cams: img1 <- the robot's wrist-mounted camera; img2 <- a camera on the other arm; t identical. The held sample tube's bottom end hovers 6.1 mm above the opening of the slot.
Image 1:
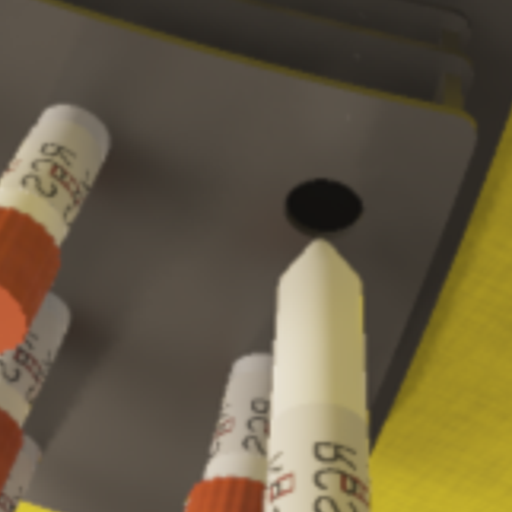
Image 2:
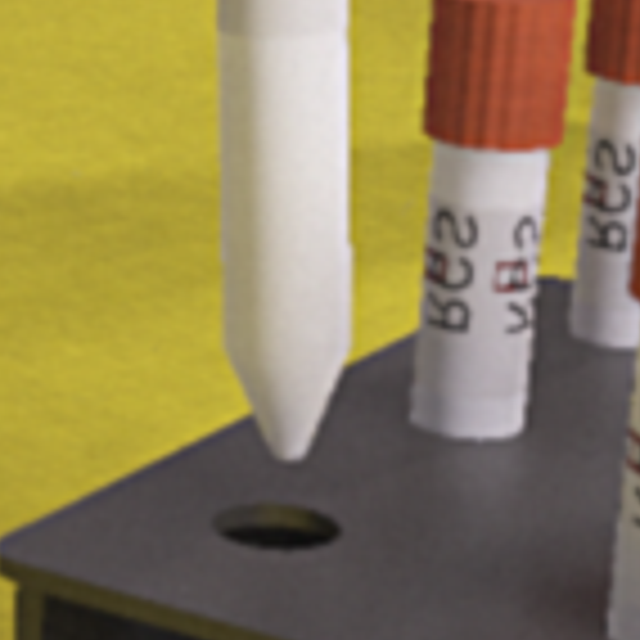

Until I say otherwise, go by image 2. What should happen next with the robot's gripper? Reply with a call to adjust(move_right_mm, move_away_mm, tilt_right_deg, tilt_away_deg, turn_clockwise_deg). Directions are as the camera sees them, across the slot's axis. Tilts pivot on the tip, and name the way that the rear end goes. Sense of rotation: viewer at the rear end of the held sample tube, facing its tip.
adjust(-0.6, -2.8, 5, -2, 0)
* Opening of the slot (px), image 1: (323, 209)
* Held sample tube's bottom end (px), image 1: (320, 247)
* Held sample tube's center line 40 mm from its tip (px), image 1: (318, 437)
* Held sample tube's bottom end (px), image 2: (288, 454)
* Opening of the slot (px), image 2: (276, 526)
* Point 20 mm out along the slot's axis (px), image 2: (291, 316)
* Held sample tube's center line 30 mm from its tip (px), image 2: (282, 130)
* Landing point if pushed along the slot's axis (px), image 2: (284, 516)
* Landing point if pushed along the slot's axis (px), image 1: (324, 224)
